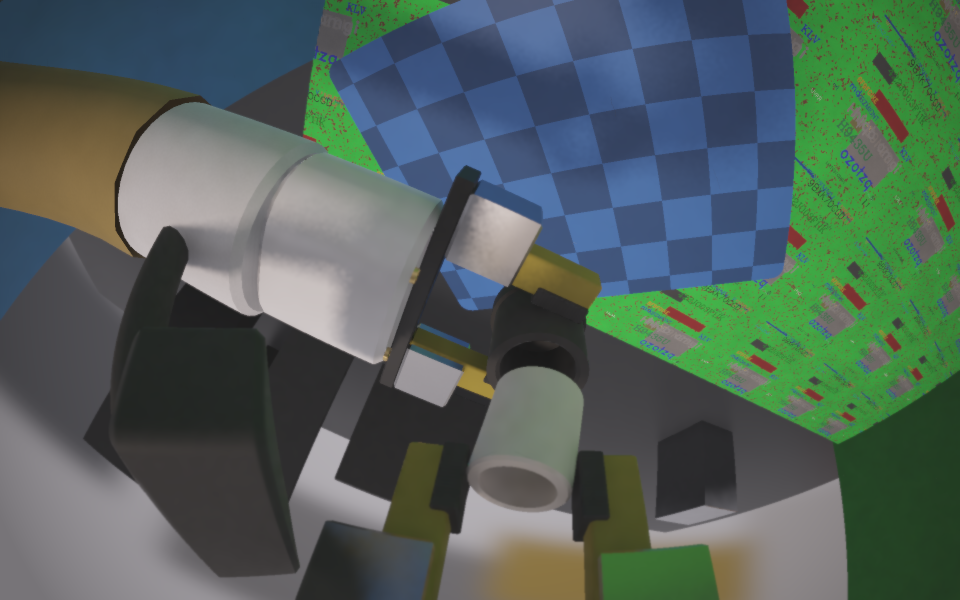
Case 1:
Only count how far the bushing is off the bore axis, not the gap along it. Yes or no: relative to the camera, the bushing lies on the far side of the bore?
No
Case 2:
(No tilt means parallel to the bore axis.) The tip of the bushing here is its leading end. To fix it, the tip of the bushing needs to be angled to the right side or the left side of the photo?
It needs to be angled to the left side.
